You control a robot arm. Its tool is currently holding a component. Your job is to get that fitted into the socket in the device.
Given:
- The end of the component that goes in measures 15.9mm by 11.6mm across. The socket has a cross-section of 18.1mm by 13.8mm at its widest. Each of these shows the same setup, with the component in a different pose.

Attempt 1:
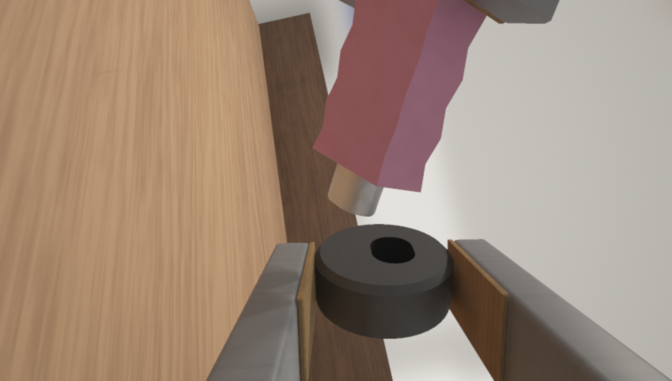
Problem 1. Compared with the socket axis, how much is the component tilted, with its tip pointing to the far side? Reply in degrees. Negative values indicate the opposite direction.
-6
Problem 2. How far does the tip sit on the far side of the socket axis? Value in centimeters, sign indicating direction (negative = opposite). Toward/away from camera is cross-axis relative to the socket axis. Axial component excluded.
-1.0
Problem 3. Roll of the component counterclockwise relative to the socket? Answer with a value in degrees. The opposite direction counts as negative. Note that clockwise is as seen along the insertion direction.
32
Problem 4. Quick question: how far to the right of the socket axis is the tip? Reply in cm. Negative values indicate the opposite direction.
-1.3
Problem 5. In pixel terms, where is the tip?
[350, 205]
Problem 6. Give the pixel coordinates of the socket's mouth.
[392, 249]

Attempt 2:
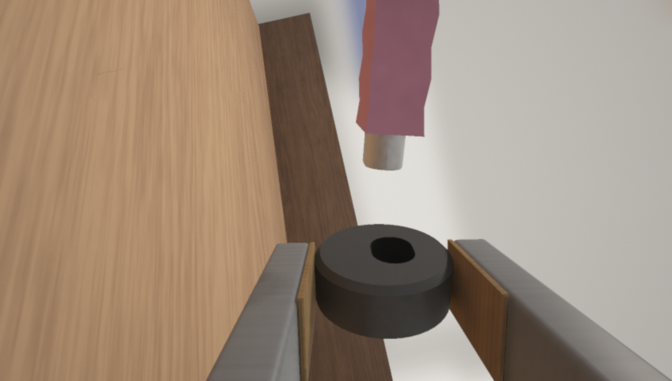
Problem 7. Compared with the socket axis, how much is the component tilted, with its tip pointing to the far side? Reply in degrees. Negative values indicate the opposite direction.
-4
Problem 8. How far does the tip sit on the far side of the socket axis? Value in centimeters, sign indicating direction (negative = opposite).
0.2
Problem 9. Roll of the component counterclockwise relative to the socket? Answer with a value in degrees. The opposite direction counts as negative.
1
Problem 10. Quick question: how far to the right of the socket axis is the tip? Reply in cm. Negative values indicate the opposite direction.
-0.4
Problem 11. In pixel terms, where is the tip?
[381, 165]
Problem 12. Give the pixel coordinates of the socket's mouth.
[392, 249]

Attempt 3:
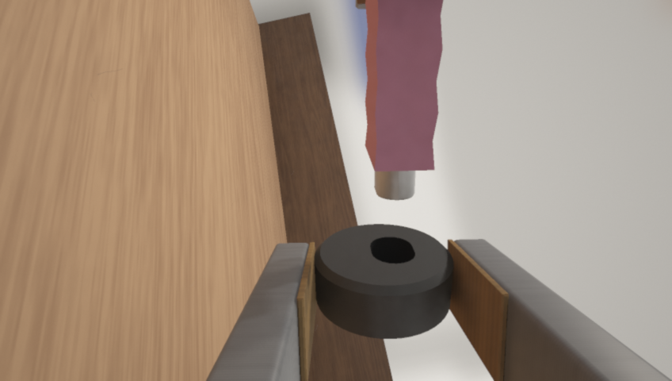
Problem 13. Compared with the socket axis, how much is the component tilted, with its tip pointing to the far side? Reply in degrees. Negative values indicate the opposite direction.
0
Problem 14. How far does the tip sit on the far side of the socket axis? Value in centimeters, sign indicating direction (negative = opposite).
0.0
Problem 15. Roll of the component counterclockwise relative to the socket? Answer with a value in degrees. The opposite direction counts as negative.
0
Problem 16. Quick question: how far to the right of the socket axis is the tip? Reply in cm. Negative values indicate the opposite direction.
0.0
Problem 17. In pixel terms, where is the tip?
[393, 191]
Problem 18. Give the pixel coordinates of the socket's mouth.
[392, 249]
